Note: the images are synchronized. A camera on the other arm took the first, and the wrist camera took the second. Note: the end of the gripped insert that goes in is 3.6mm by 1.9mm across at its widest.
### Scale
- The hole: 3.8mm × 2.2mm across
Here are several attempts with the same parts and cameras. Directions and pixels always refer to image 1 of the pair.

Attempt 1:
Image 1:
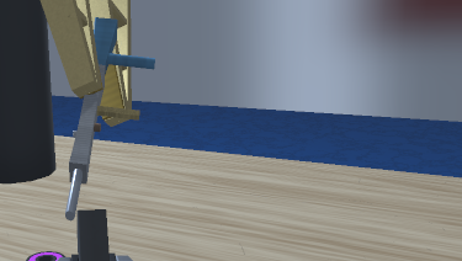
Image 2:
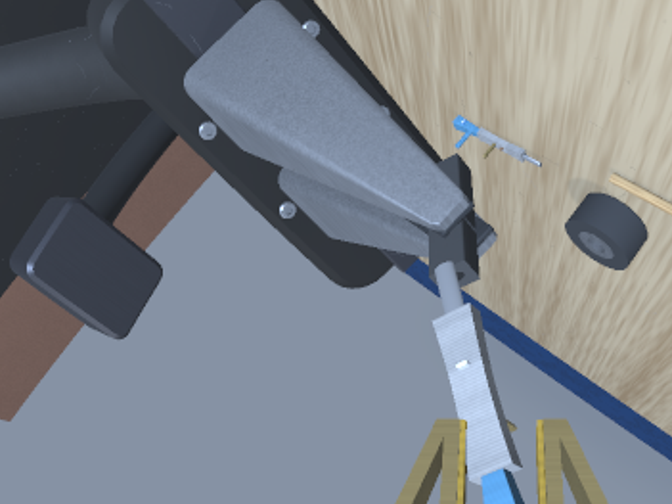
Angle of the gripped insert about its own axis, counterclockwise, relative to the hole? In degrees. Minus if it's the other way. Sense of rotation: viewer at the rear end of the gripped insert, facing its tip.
-1

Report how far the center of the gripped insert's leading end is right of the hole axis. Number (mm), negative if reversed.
-4

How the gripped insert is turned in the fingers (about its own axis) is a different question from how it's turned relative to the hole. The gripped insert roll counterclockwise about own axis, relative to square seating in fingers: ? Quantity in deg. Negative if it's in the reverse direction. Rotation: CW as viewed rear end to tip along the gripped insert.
+27

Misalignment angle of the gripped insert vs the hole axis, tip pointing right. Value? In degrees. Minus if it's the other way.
-11

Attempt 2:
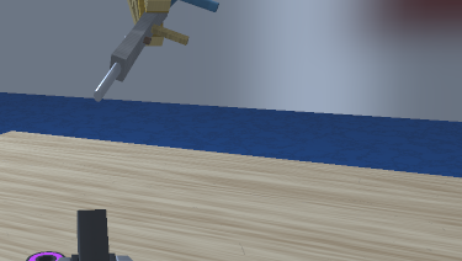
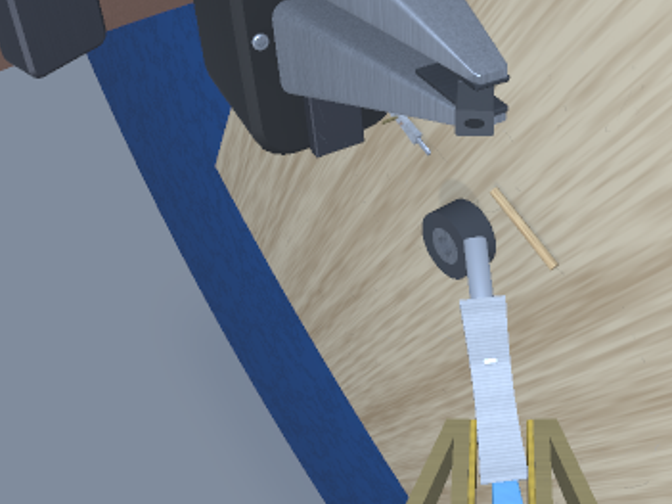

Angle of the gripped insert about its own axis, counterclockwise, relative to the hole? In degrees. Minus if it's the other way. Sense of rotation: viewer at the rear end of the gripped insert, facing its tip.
+1

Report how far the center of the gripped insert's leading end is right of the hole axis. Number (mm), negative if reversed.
+3

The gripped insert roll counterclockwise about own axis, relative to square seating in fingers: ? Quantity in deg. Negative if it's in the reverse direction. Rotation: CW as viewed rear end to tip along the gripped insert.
-2

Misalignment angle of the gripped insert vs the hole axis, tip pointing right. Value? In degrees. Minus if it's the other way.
-28

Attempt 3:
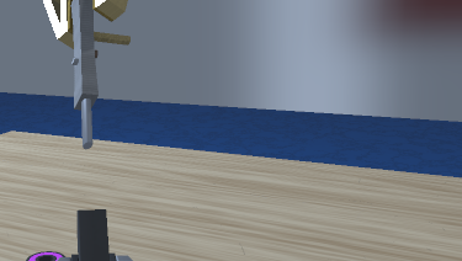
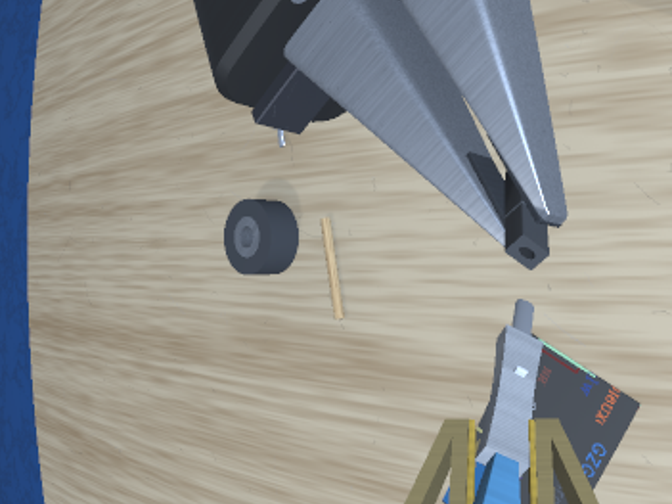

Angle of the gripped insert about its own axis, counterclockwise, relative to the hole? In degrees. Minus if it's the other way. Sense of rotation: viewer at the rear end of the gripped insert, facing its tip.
+14

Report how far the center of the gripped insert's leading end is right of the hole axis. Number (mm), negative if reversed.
0

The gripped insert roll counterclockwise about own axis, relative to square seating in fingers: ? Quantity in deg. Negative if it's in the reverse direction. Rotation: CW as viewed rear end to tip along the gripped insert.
-28

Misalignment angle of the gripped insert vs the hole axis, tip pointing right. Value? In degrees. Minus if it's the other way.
-1

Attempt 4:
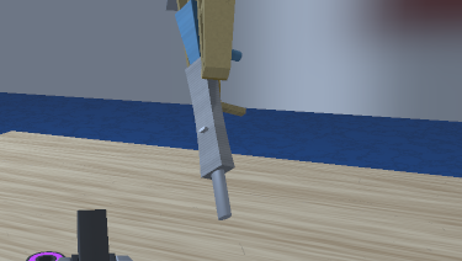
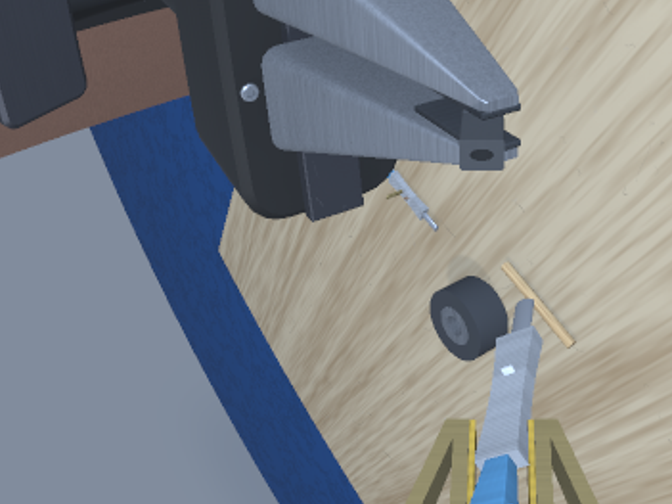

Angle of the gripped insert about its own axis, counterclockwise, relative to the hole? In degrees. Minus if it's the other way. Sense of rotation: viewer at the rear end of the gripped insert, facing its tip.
+28

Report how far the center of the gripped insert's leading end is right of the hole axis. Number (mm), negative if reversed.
+26

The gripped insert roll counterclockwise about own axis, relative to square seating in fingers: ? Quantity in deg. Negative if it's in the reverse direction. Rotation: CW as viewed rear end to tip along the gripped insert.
+28

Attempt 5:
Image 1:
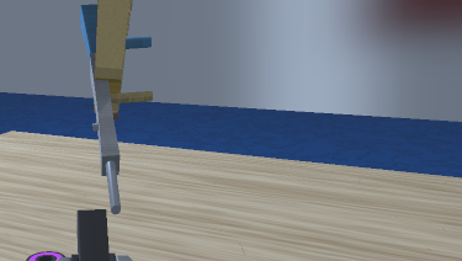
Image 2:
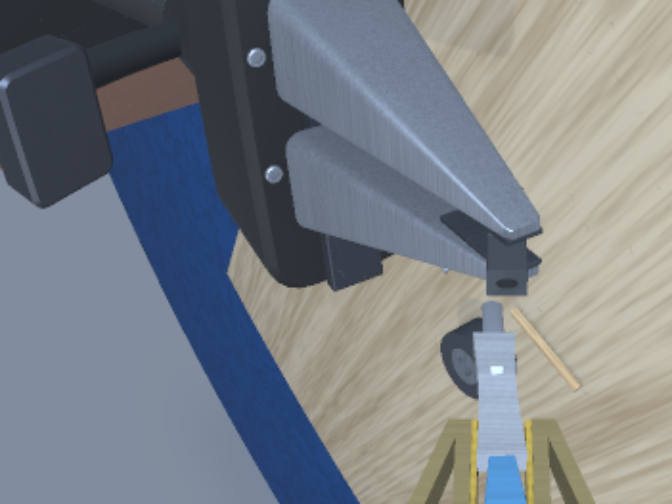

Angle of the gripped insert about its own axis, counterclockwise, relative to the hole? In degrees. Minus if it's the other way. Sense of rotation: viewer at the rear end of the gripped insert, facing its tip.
-1

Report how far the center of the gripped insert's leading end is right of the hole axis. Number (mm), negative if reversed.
+5

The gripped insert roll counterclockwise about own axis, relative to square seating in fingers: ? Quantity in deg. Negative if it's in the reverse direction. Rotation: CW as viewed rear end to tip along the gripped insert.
-1

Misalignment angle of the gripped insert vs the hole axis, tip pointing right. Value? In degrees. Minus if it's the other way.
+2

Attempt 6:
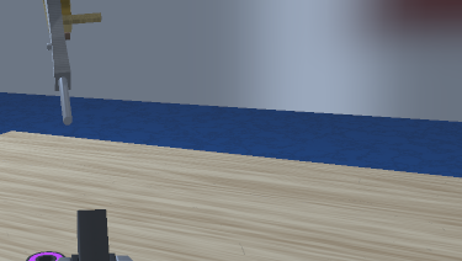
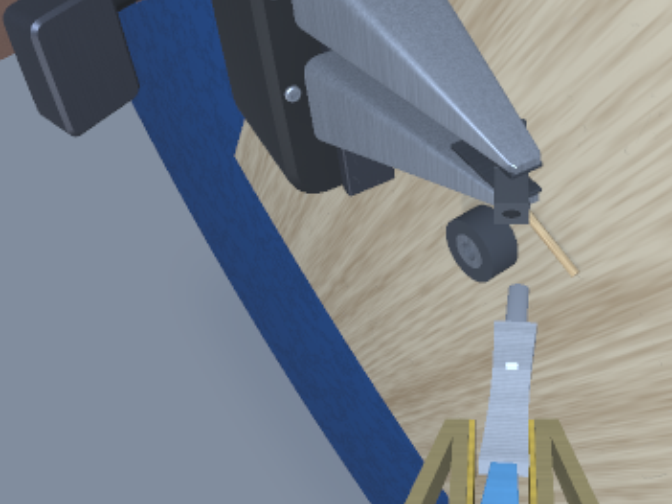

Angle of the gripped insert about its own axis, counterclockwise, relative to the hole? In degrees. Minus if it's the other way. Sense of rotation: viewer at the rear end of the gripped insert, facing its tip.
0

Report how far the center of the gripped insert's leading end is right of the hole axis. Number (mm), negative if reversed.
-4

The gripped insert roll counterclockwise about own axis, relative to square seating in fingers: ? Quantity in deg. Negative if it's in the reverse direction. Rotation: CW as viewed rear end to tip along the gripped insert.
0

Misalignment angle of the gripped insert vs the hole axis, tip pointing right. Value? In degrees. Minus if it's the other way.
+4
